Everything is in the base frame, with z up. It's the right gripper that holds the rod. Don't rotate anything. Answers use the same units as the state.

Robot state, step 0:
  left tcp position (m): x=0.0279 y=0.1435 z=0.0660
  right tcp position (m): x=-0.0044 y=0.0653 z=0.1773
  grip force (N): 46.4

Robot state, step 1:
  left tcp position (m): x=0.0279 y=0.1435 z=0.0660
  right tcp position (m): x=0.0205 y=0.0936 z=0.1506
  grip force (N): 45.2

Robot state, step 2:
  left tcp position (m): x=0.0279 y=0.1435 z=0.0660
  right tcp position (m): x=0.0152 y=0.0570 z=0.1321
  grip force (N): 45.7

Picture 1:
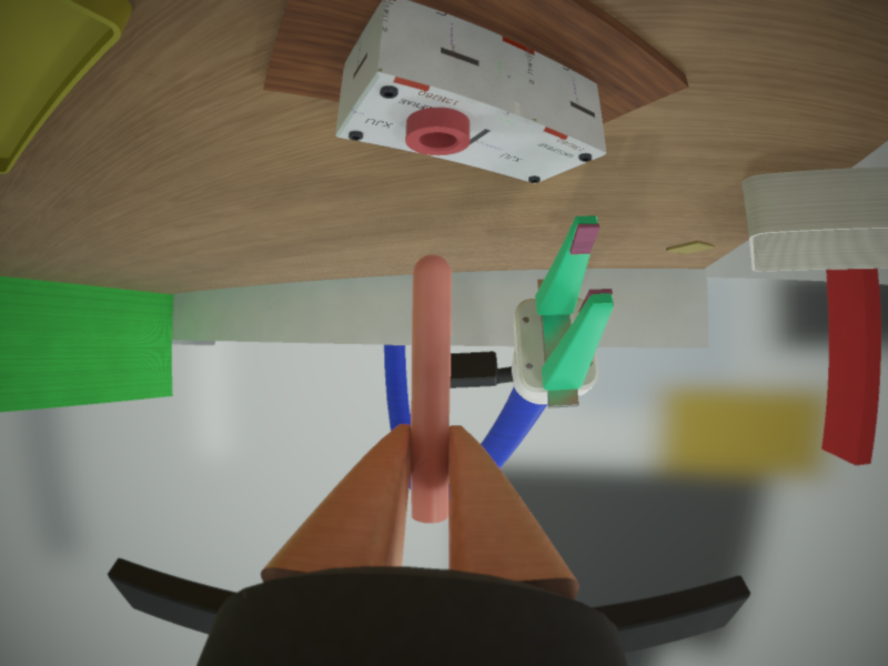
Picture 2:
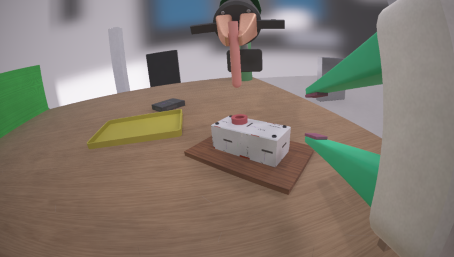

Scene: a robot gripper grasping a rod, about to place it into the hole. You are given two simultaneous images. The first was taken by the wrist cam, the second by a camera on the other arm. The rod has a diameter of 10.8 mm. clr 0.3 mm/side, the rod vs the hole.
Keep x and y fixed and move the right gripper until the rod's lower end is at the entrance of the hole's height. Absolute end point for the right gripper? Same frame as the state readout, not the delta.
x=0.0152 y=0.0570 z=0.0970
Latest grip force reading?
45.7 N
